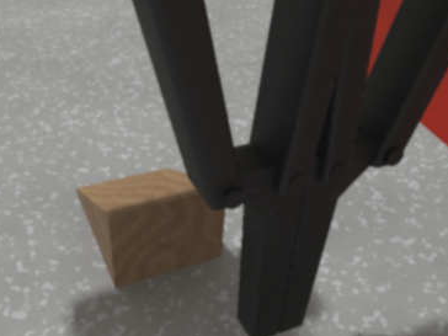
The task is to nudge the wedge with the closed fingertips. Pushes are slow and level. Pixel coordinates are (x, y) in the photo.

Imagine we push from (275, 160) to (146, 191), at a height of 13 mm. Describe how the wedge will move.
It slides, and turns counterclockwise by about 25° (seen from above).
